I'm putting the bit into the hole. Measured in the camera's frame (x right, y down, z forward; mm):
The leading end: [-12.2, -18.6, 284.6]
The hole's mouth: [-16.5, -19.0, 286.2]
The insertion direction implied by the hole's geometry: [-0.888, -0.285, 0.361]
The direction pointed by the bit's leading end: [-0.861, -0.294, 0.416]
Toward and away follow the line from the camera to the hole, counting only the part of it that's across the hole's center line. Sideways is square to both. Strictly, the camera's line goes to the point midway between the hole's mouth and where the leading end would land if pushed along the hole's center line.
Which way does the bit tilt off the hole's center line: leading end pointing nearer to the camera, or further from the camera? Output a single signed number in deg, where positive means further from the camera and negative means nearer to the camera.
3
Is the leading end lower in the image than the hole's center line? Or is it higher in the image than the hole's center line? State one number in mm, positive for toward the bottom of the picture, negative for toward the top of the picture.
-1.0
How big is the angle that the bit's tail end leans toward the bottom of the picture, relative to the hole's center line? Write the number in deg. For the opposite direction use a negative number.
1
